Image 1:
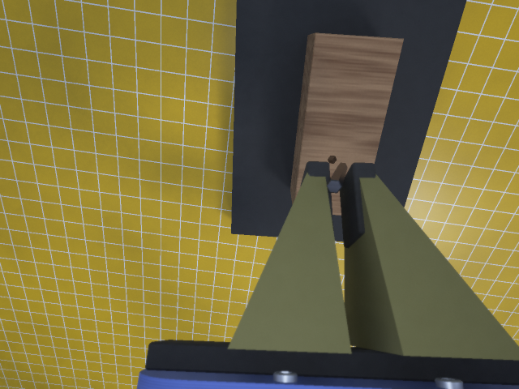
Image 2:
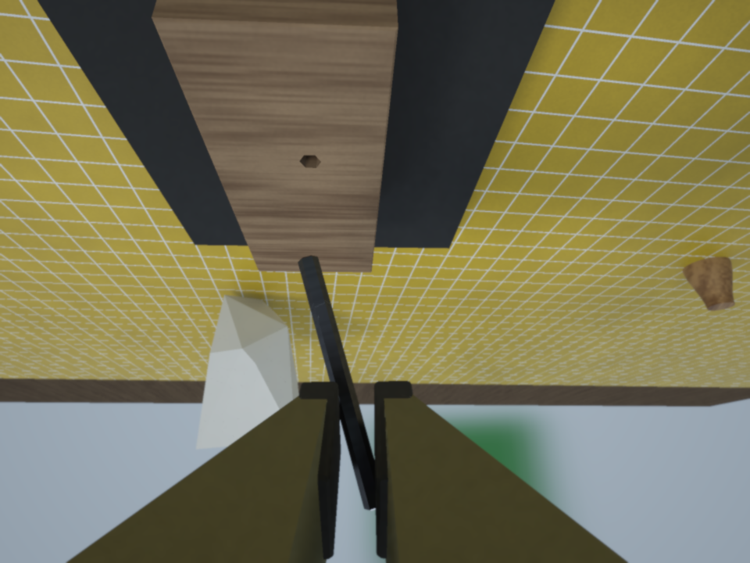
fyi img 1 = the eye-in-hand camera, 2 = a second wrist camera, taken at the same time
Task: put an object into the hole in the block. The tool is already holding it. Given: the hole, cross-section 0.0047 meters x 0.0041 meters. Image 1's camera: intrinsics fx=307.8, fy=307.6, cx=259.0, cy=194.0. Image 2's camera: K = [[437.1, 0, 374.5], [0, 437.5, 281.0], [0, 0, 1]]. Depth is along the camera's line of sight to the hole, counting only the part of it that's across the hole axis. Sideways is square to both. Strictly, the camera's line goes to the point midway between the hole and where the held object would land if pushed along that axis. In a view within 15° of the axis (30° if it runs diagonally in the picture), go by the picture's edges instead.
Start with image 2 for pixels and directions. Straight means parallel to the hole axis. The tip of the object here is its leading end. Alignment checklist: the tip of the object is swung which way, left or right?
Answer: left
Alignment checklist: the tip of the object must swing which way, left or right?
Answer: right
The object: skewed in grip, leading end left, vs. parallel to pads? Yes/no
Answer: yes
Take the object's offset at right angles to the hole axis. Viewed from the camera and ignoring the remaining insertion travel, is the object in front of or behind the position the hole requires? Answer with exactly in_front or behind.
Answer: behind
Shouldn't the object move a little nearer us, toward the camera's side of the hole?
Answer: Yes
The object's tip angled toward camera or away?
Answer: toward
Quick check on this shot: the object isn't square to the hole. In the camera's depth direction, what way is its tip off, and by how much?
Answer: Toward the camera, 11°
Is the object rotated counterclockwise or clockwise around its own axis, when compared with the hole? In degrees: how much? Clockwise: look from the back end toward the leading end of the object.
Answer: counterclockwise, 3°
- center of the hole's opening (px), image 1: [332, 159]
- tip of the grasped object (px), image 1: [342, 167]
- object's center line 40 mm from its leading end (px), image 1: [336, 181]
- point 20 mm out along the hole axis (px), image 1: [340, 174]
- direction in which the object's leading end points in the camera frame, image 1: [0.30, -0.19, 0.93]
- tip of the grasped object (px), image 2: [307, 258]
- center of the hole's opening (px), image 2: [310, 161]
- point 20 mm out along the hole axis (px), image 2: [305, 242]
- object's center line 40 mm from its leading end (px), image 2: [361, 456]
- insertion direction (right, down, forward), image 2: [-0.02, -0.91, 0.42]
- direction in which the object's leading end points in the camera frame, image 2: [-0.28, -0.94, 0.18]
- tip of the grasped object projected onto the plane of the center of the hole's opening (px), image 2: [312, 174]
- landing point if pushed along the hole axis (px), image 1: [333, 151]
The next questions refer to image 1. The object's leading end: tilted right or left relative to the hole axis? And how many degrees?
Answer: right, 6°
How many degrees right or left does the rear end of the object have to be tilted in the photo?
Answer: 6° right.
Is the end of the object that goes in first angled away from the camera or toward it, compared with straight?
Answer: away
